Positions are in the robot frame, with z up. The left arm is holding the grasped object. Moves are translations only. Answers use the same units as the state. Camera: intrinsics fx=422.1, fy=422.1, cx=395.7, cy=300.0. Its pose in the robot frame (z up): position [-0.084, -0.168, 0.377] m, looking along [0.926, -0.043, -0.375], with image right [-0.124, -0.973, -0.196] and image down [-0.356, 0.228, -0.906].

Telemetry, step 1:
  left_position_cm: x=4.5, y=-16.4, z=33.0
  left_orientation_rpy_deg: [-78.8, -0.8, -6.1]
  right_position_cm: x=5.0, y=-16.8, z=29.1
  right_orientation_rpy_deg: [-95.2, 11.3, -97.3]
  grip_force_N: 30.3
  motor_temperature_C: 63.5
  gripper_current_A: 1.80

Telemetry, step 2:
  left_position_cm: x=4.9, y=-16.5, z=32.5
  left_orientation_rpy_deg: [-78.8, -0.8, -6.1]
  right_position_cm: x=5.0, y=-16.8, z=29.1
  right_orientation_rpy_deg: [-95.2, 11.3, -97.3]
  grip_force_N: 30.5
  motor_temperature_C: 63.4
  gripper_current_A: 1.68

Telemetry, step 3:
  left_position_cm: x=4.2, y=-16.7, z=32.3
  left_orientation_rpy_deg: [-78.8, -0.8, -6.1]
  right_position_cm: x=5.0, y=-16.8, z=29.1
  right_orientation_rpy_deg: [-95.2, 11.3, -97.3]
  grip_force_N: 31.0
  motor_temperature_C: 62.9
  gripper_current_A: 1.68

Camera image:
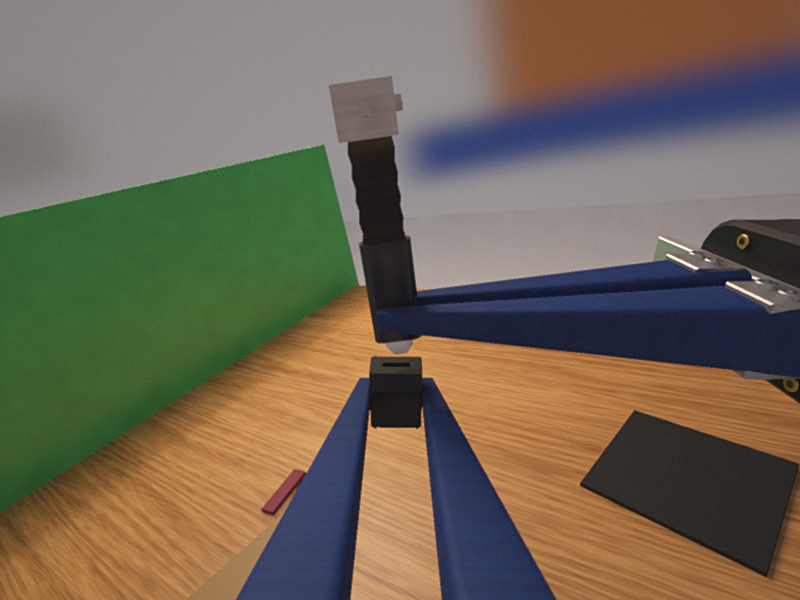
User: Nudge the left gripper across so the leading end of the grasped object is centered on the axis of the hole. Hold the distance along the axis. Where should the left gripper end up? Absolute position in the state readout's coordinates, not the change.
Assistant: x=4.2, y=-16.5, z=32.3
